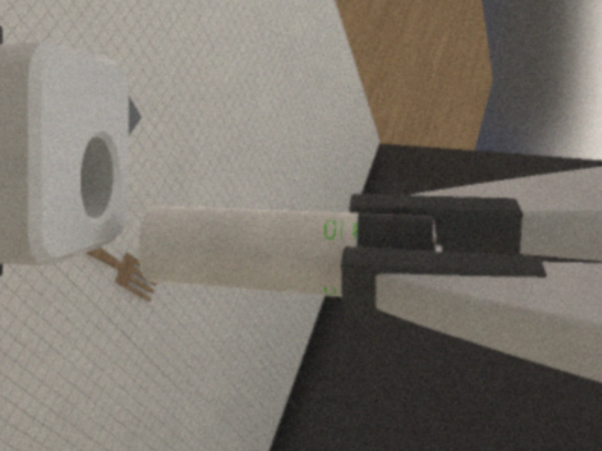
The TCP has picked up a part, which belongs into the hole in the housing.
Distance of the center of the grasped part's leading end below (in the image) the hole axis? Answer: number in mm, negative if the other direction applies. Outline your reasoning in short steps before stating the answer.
Tip at (151, 243), hole at (101, 177)
Gap along the axis ≈ 7.7 mm
Pushed straight in, it lands at (114, 241)
Its miss has a component of 62.9 px down in the image
Scale that way ≈ 5.3 px/mm
Offset = 62.9 / 5.3 = 11.9 mm
=> 11.9
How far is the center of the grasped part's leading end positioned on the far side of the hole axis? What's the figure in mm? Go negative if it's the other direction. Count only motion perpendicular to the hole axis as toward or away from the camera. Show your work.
Tip at (151, 243), hole at (101, 177)
Gap along the axis ≈ 7.7 mm
Pushed straight in, it lands at (114, 241)
Its miss has a component of 16.0 px farther from the camera
Scale that way ≈ 2.19 px/mm
Offset = 16.0 / 2.19 = 7.3 mm
=> 7.3
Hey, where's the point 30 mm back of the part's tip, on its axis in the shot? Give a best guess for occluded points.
(311, 252)
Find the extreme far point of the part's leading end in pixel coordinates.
(163, 242)
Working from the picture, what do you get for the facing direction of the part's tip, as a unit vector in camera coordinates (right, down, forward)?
[-0.95, 0.00, 0.32]
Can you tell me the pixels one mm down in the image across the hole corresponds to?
5.4
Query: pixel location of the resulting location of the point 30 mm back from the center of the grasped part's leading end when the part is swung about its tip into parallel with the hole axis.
(311, 252)
